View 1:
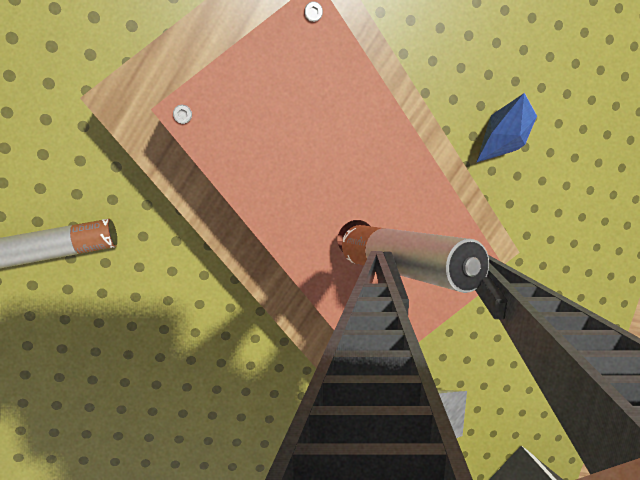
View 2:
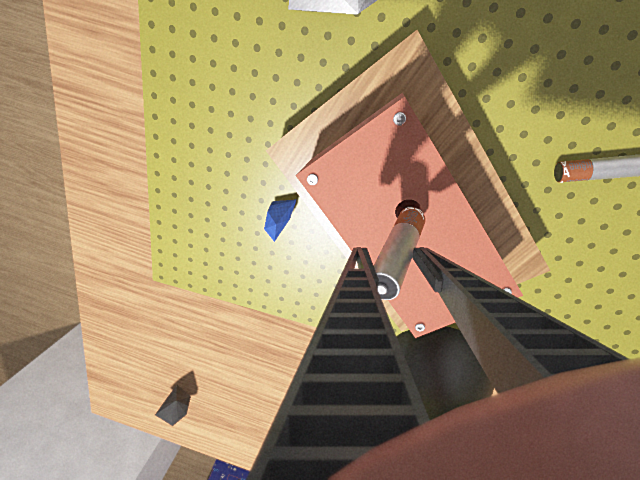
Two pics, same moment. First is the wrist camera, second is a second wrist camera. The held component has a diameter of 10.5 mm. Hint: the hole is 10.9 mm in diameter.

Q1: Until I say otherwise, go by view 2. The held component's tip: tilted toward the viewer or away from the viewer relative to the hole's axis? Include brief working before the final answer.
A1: Tip at [412, 218]
30 mm back along its center line: [393, 261]
If it were straight, that would be at [417, 253]
The difference has a component of 6.0 px away from the viewer
At about 2.7 px/mm, that's 6.0 / 2.7 = 2.2 mm
Its tail end leans asin(2.2 / 30) = 4° that way, so its tip points toward the viewer
Final answer: Toward

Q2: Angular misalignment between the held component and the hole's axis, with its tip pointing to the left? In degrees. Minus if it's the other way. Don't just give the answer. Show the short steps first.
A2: Tip at [412, 218]
30 mm back along its center line: [393, 261]
If it were straight, that would be at [417, 253]
The difference has a component of 24.8 px to the left
At about 3.15 px/mm, that's 24.8 / 3.15 = 7.9 mm
Its tail end leans asin(7.9 / 30) = 15° that way, so its tip points to the right
Final answer: -15
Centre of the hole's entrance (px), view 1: [356, 238]
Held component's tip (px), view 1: [358, 244]
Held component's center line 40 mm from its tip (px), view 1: [455, 263]
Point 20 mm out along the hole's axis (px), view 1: [376, 257]
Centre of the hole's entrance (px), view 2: [408, 211]
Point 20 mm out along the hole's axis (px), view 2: [410, 231]
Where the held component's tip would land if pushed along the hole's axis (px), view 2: [411, 212]
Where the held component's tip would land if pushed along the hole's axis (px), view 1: [352, 238]

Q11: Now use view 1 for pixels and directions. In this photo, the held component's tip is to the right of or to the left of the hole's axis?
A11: Left

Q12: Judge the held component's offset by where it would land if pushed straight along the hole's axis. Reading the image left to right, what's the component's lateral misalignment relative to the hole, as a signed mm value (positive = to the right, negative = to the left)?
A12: -1.2 mm
